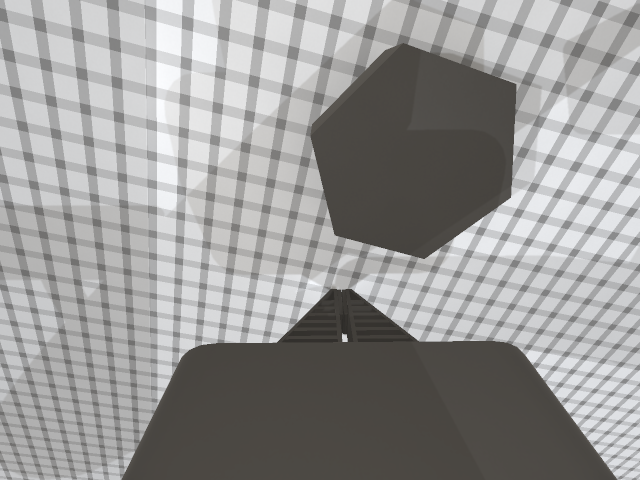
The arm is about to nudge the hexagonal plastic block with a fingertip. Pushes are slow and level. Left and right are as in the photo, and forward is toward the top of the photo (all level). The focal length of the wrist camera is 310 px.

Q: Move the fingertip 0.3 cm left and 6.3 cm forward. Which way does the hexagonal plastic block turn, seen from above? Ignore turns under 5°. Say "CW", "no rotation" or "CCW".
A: CW

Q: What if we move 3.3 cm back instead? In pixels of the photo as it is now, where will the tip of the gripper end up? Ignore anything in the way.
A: (339, 346)
